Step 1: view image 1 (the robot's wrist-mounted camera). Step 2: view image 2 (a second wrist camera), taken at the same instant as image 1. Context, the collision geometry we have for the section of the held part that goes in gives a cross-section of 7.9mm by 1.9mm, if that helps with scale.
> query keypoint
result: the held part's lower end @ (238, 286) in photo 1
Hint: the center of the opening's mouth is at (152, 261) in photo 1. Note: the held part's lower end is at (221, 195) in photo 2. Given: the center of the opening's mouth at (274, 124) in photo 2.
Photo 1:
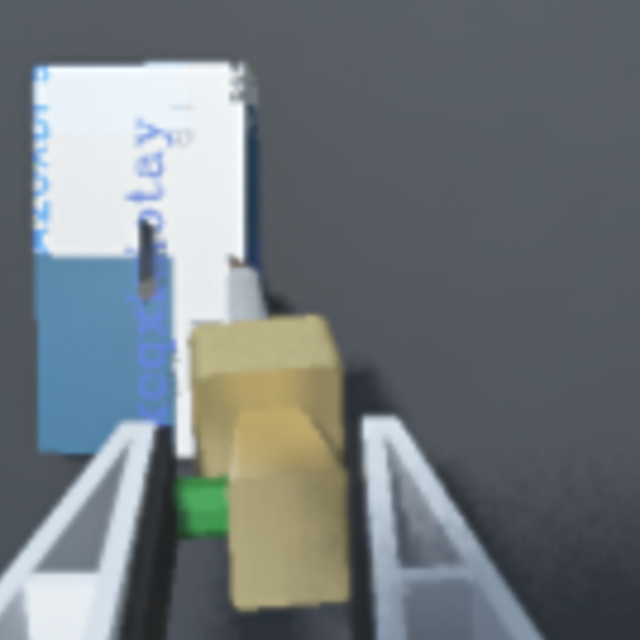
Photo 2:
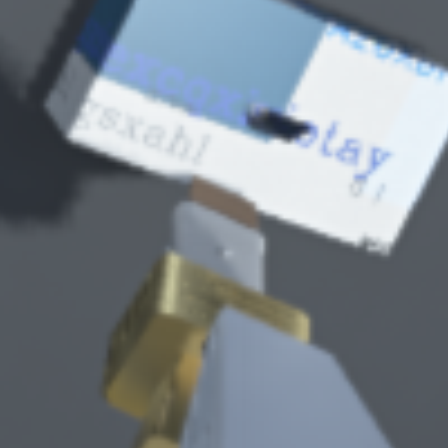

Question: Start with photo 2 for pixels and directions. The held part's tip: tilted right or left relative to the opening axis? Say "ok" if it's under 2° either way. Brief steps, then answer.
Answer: Tip at (221, 195)
20 mm back along its center line: (212, 288)
If it were straight, that would be at (288, 270)
The difference has a component of 71.6 px left
At about 9.91 px/mm, that's 71.6 / 9.91 = 7.2 mm
Its tail end leans asin(7.2 / 20) = 21° that way, so its tip points right
Final answer: Right

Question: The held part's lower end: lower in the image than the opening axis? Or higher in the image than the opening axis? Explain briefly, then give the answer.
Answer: Tip at (221, 195), opening at (274, 124)
Gap along the axis ≈ 1.4 mm
Pushed straight in, it lands at (217, 190)
Its miss has a component of 59.2 px toward the bottom of the picture
Scale that way ≈ 8.48 px/mm
Offset = 59.2 / 8.48 = 7.0 mm
Final answer: Lower

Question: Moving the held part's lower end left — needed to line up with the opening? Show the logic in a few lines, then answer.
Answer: Tip at (221, 195), opening at (274, 124)
Gap along the axis ≈ 1.4 mm
Pushed straight in, it lands at (217, 190)
Its miss has a component of 56.6 px left
Scale that way ≈ 8.82 px/mm
Offset = 56.6 / 8.82 = 6.4 mm
Final answer: No

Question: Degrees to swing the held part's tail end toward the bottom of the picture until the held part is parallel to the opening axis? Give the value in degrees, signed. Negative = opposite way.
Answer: -4

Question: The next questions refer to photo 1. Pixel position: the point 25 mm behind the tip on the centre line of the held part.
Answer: (258, 385)

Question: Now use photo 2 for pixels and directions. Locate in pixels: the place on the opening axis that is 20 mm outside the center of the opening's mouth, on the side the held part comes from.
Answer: (346, 191)

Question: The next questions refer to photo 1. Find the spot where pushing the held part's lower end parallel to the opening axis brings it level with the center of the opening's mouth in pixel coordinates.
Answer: (240, 285)
